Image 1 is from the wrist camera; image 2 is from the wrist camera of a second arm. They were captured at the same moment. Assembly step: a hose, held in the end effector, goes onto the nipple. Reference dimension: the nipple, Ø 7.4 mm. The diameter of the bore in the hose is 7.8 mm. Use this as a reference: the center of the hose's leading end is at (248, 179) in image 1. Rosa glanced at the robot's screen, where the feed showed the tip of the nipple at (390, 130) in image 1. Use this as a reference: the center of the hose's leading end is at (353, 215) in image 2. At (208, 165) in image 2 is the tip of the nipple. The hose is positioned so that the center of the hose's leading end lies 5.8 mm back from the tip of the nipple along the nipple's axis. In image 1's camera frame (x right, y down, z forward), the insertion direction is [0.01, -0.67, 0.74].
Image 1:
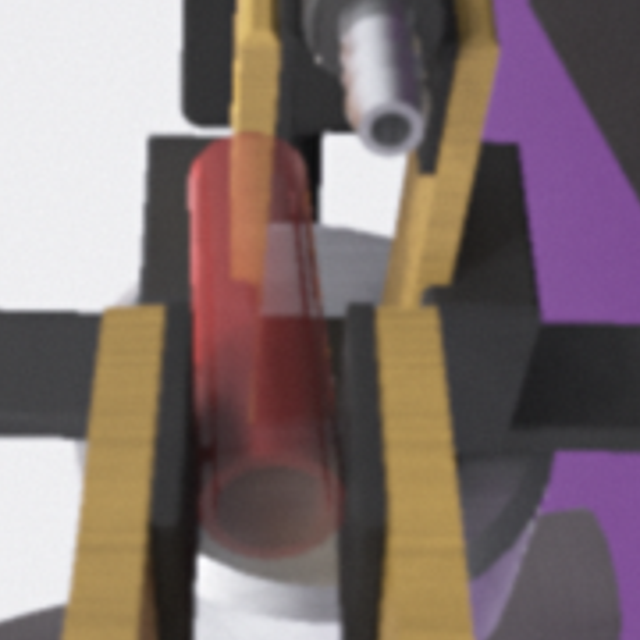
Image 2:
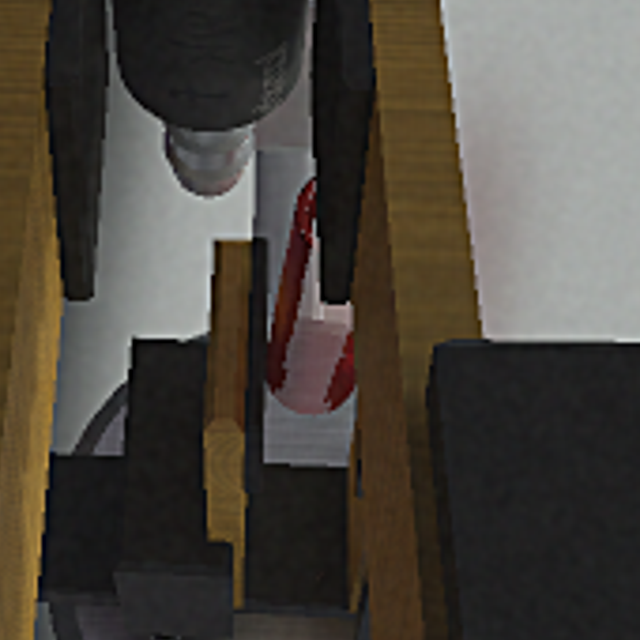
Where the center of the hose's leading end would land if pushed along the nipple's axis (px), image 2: (358, 185)
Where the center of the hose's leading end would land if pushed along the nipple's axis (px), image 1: (248, 142)
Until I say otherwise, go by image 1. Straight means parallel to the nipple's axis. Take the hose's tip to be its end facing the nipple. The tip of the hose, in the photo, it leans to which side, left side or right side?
left
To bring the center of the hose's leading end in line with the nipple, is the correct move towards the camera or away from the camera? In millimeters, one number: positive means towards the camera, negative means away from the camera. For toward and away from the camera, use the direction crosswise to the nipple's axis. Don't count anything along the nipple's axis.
0
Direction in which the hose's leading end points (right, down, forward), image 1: [-0.02, -0.65, 0.76]
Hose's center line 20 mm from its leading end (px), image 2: (329, 300)
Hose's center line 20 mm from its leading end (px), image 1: (259, 324)
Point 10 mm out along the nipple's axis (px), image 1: (399, 196)
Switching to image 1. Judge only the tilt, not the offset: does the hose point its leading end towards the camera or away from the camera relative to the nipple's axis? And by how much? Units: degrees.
1 degree away
